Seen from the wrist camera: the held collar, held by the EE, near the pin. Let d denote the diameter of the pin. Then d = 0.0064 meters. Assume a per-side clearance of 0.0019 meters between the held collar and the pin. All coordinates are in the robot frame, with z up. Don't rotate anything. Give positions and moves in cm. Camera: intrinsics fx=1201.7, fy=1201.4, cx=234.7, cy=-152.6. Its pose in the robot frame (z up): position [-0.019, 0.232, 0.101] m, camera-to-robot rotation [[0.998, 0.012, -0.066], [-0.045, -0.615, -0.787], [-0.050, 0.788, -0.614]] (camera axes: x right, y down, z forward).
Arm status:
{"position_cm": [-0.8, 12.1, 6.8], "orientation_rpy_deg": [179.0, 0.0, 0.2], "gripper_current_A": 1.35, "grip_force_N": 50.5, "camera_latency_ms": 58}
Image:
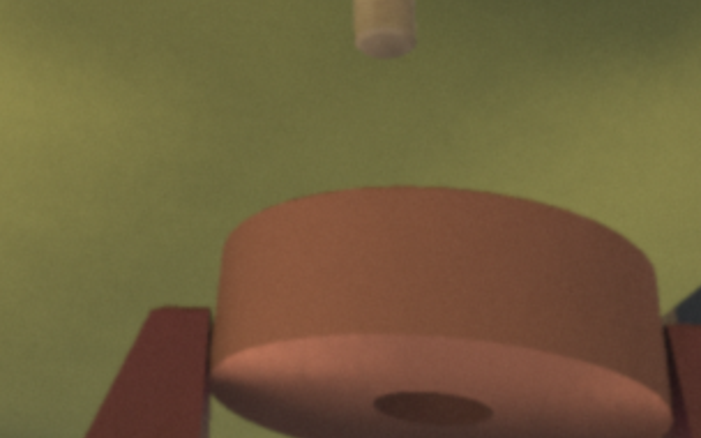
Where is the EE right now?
[-0.8, 12.1, 6.8]
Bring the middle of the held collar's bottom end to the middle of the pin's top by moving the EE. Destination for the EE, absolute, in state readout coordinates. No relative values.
[-1.2, 12.1, 4.5]
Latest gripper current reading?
1.35 A
